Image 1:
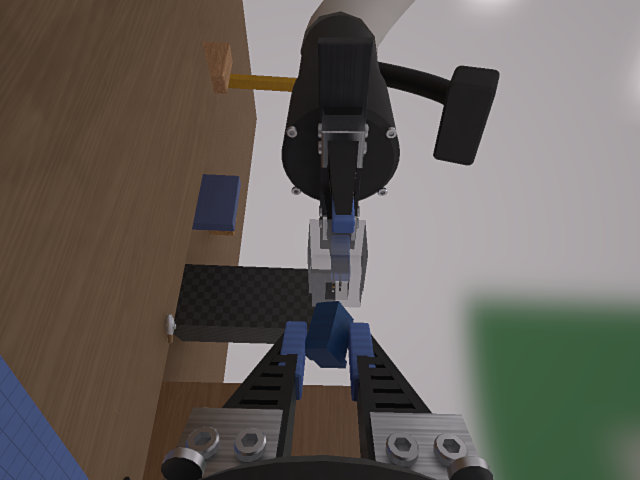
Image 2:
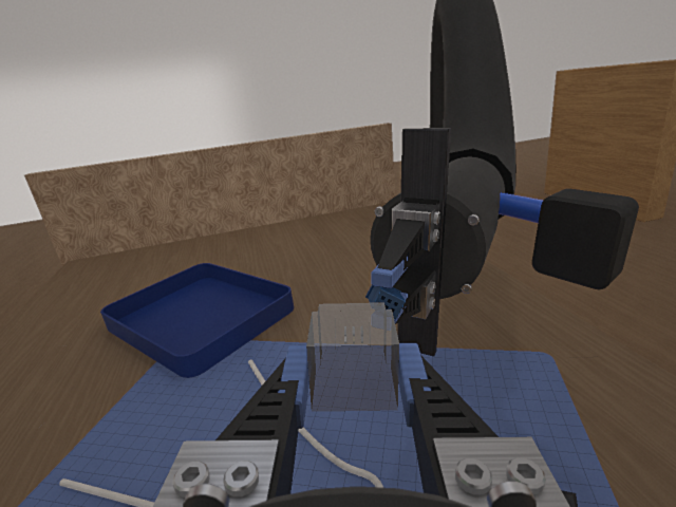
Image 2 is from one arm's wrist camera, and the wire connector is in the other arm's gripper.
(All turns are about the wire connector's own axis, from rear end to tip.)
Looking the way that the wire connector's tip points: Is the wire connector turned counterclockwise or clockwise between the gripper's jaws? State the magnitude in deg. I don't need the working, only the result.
Counterclockwise, 29 degrees
